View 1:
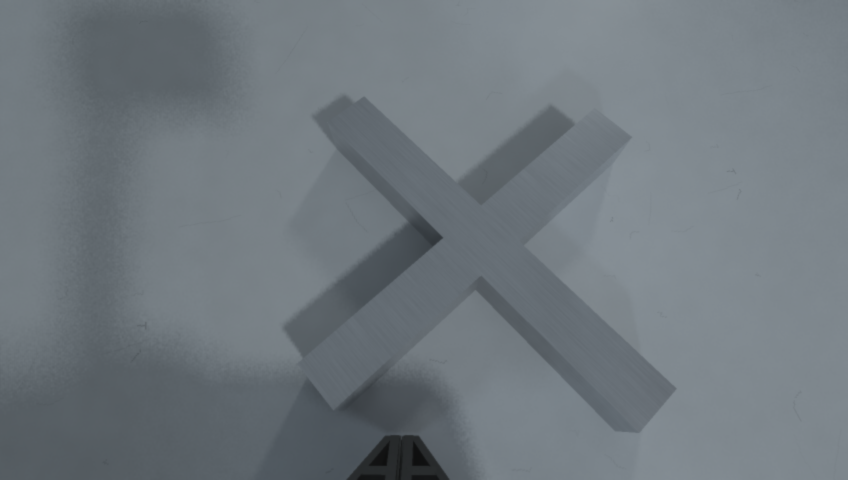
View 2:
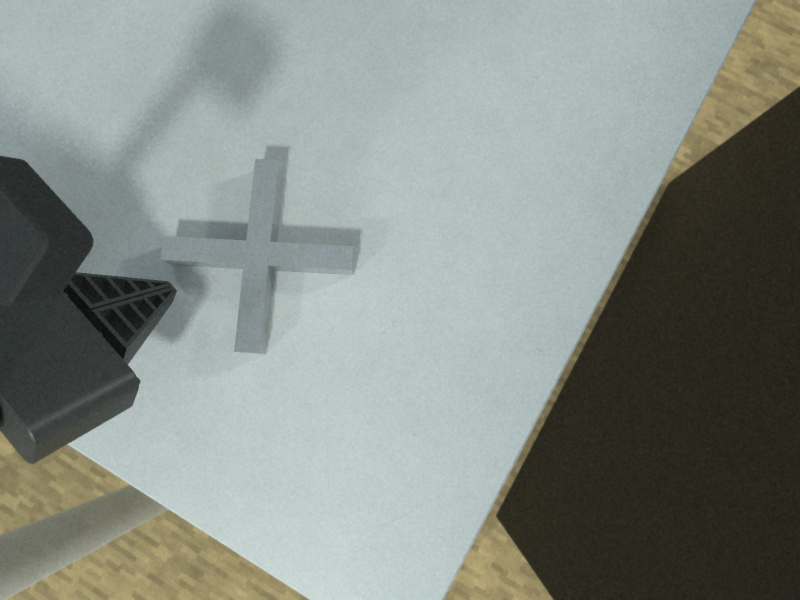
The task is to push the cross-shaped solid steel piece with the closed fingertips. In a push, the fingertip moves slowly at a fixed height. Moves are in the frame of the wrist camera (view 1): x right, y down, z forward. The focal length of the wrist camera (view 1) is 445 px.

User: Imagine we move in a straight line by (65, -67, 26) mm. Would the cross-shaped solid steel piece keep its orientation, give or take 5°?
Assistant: No
